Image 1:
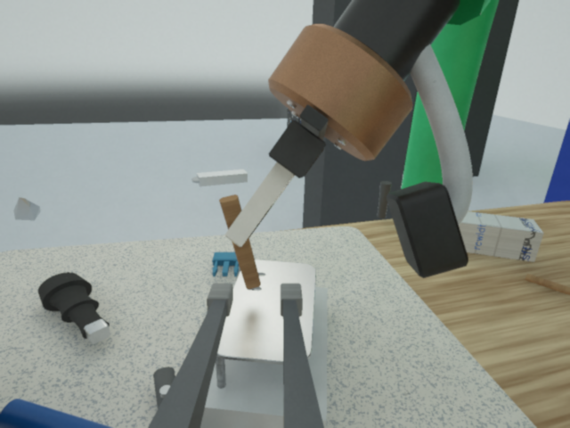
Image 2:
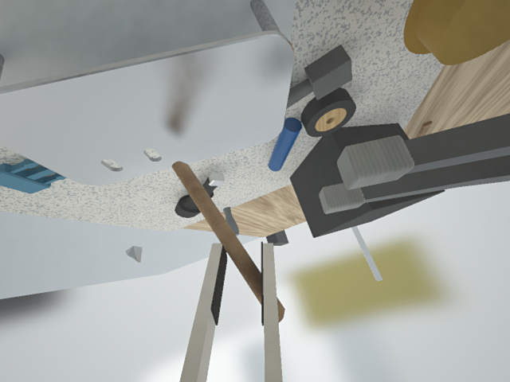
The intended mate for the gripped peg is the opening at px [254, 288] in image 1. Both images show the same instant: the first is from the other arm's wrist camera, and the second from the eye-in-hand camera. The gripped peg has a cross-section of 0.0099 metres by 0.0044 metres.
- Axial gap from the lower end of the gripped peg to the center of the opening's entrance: 10 mm
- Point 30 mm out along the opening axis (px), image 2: [161, 217]

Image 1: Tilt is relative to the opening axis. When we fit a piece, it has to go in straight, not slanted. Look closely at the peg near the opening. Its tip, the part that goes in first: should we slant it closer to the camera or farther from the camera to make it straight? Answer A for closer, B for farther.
A

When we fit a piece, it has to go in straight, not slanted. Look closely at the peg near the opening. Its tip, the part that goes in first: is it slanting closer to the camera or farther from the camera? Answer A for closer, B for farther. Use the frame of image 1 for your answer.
B

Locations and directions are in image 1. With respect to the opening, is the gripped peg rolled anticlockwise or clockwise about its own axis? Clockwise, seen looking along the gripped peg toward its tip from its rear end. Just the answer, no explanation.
Anticlockwise

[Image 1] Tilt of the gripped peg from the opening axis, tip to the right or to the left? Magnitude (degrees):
10° right

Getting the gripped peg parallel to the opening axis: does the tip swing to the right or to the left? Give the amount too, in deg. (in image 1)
10° left
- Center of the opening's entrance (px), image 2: [152, 155]
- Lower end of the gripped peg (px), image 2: [180, 165]
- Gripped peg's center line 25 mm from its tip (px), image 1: [245, 258]
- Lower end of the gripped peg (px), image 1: [253, 285]
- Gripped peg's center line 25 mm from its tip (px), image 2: [211, 213]

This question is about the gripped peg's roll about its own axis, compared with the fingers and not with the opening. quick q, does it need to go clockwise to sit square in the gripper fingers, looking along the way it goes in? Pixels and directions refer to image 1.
yes

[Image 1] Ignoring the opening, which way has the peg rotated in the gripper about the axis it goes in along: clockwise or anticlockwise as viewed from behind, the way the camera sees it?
anticlockwise
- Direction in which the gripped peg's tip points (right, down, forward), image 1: [0.12, 0.75, 0.65]
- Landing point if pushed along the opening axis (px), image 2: [176, 146]

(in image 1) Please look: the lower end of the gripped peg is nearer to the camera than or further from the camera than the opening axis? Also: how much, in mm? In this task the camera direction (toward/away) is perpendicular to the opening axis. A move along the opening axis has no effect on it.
12 mm nearer
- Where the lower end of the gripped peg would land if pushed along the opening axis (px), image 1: [253, 298]
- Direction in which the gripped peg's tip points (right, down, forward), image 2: [-0.58, -0.79, 0.20]
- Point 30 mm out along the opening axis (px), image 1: [253, 248]

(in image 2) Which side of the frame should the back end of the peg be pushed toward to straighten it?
Left

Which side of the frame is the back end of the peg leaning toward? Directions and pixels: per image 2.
Right

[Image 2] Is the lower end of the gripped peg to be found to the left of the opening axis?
No

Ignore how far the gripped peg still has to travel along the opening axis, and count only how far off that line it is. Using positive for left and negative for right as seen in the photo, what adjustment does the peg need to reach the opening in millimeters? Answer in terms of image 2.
+10 mm
